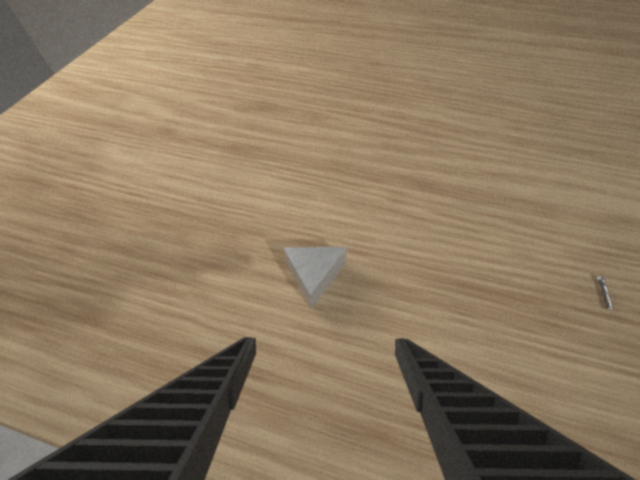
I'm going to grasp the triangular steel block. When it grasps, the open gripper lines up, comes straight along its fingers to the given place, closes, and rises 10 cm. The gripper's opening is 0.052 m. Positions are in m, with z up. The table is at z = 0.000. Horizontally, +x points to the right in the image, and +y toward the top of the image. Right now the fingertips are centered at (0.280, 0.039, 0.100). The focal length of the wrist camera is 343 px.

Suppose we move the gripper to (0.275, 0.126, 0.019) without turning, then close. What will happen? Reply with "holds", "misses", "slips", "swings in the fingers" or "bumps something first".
slips

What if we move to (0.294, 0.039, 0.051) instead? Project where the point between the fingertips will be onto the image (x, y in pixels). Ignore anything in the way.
(353, 377)

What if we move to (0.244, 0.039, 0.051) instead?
(251, 377)
